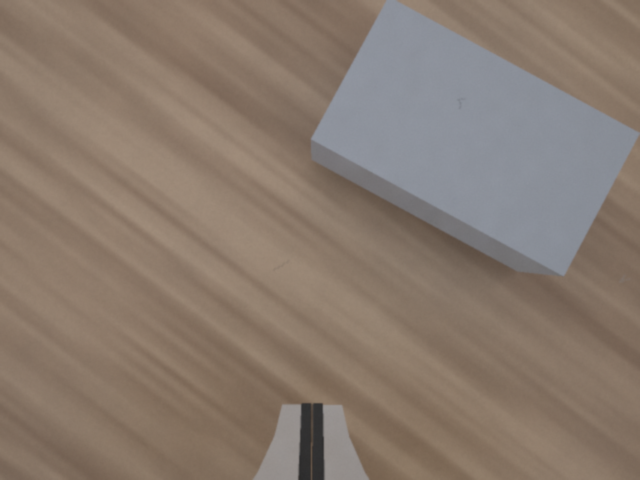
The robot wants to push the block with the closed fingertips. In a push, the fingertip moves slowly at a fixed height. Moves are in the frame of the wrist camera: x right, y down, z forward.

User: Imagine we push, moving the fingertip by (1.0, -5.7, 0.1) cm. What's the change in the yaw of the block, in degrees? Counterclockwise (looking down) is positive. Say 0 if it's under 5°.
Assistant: -25

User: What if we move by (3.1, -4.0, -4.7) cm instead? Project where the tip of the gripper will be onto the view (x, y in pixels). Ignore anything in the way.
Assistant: (592, 217)
